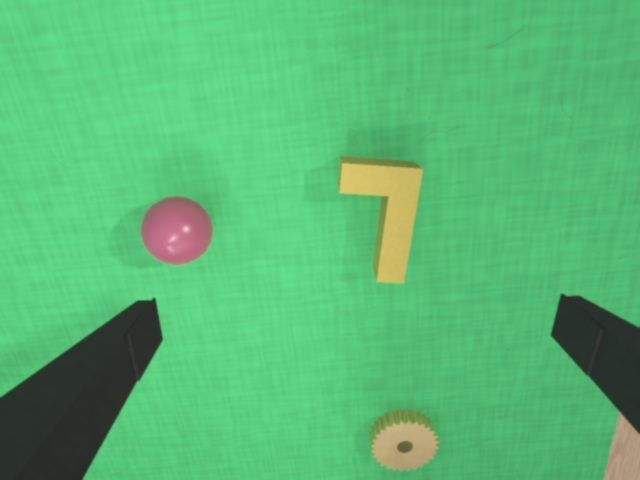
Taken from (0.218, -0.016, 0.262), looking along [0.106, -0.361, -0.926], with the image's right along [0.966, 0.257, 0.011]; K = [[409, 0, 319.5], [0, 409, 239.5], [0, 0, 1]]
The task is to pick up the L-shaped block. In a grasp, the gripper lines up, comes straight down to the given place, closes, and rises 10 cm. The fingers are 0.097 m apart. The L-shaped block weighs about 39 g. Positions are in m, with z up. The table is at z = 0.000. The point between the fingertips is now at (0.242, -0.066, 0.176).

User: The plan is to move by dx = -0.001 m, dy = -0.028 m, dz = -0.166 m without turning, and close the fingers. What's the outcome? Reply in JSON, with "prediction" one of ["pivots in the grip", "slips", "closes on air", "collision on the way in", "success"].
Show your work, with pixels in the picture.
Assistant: Open fingertips: (244, 211) and (394, 209)
Their height above the table: 0.010 m
Way in: a finger hits the L-shaped block at (398, 224).
Answer: {"prediction": "collision on the way in"}

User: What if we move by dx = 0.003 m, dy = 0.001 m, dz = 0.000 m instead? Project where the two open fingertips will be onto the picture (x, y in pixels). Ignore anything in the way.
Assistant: (172, 319) and (567, 314)

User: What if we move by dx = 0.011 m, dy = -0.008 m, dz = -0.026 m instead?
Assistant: (221, 301) and (529, 298)

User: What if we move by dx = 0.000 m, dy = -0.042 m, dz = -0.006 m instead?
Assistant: (150, 424) and (478, 419)

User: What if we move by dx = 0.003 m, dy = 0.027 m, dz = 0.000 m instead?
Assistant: (188, 223) and (623, 219)
